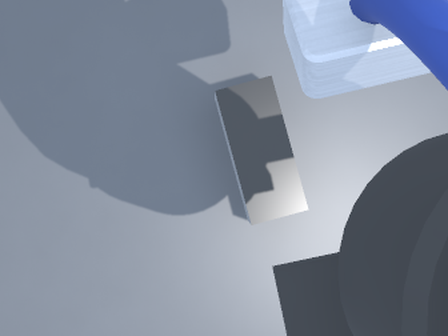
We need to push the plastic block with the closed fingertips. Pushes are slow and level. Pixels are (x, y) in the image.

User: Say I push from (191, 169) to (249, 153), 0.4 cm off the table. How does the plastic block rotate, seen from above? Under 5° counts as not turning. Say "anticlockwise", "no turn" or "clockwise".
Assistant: no turn
